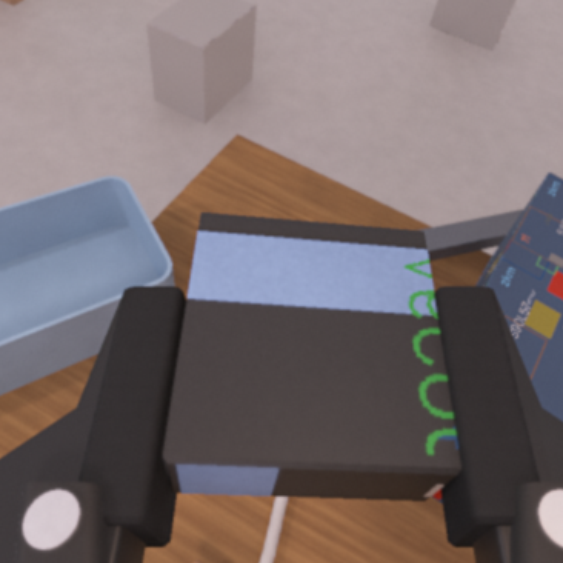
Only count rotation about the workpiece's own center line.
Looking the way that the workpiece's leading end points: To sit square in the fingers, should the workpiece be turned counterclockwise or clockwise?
counterclockwise
